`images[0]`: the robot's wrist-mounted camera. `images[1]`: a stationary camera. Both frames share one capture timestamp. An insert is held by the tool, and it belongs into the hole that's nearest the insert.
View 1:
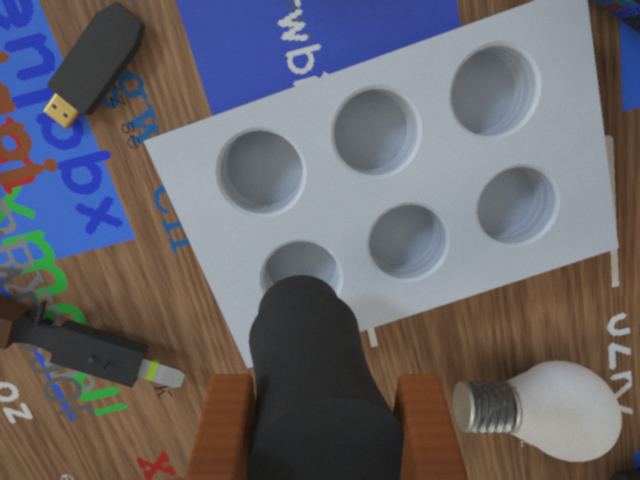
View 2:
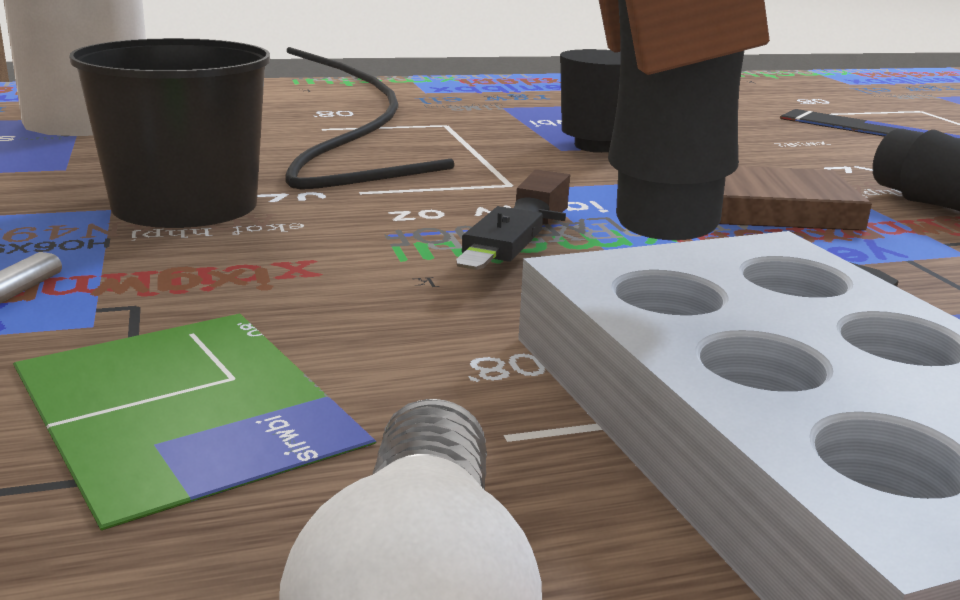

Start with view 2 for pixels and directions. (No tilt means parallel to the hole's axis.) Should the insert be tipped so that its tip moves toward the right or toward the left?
Its tip should move toward the left.
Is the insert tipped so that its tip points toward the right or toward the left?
Its tip points toward the right.
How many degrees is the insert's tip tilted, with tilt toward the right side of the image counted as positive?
2°
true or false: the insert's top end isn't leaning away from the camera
true
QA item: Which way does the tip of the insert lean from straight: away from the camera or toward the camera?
The tip leans 6° away from the camera.
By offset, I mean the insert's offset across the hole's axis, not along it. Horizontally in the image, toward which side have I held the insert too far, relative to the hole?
The left.
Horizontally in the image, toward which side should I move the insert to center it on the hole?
The right.
